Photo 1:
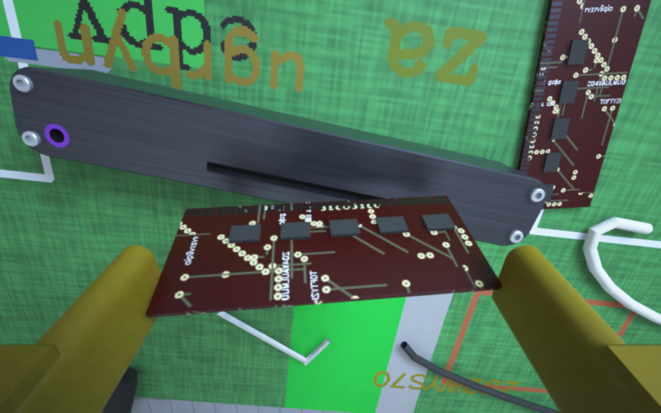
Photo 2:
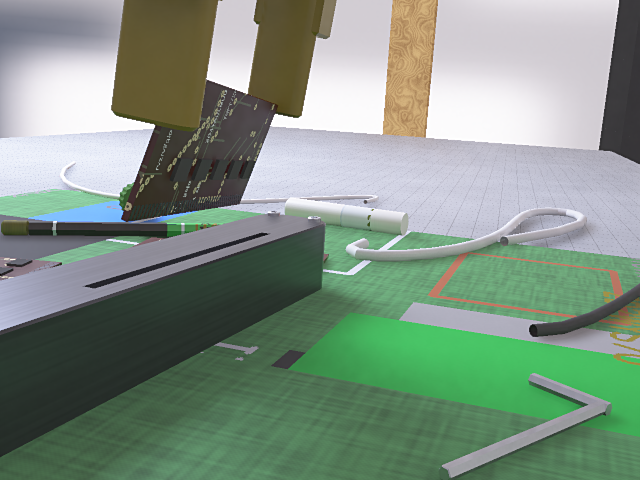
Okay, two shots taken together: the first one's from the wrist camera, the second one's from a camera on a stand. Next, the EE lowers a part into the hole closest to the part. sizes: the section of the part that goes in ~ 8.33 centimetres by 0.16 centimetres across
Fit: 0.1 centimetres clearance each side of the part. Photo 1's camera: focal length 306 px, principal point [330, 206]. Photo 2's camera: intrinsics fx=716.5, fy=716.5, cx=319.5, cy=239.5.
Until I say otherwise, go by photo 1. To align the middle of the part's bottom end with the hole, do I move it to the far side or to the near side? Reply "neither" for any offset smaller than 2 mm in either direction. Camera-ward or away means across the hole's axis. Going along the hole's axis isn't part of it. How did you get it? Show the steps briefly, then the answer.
Photo 1: leading end at [321, 203], hole at [326, 190]
Photo 2: leading end at [191, 210], hole at [194, 255]
Let g be the gap along the axis, d the offset away from photo 1's camera, and s the offset to the right in photo 1
s ≈ -1.5 mm
In photo 1 it looks 4.1 mm out along the axis: 0.34 g + 0.94 d + 0.02 s = 4.1
In photo 2 it looks 12.5 mm out along the axis: 0.97 g - 0.09 d + 0.21 s = 12.5
Solving: g = 13.2 mm, d = -0.4 mm
Answer: neither

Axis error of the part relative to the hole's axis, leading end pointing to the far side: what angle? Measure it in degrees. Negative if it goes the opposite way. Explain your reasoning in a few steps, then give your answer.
Leading end at [321, 203]
30 mm back along its center line: [330, 281]
If it were straight, that would be at [319, 252]
The difference has a component of 32.9 px to the far side
At about 3.54 px/mm, that's 32.9 / 3.54 = 9.3 mm
Its tail end leans asin(9.3 / 30) = 18° that way, so its leading end points to the near side
Answer: -18

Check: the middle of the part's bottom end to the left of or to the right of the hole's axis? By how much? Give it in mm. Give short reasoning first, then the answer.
Leading end at [321, 203], hole at [326, 190]
Gap along the axis ≈ 13.1 mm
Pushed straight in, it lands at [321, 189]
Its miss has a component of 4.2 px left
Scale that way ≈ 2.77 px/mm
Offset = 4.2 / 2.77 = 1.5 mm
Answer: 1.5 mm left

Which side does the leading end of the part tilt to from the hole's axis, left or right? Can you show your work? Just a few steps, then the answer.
Leading end at [321, 203]
30 mm back along its center line: [330, 281]
If it were straight, that would be at [319, 252]
The difference has a component of 12.6 px right
At about 4.18 px/mm, that's 12.6 / 4.18 = 3.0 mm
Its tail end leans asin(3.0 / 30) = 6° that way, so its leading end points left
Answer: Left

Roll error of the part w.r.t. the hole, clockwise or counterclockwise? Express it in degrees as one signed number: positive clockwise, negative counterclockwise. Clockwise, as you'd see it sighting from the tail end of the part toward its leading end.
-12

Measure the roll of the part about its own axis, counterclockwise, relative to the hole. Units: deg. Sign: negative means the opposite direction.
+12
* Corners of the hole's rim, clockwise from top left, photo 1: [207, 161], [438, 209], [435, 217], [206, 171]
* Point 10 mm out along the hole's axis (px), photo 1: [326, 200]
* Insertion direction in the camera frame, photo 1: [-0.01, -0.38, 0.92]
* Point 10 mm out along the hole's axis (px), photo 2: [194, 220]
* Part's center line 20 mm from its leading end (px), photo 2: [217, 144]
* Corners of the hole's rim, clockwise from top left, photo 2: [83, 286], [261, 232], [270, 233], [95, 288]
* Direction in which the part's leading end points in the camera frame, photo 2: [-0.38, 0.91, 0.16]
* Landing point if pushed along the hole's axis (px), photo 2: [190, 256]
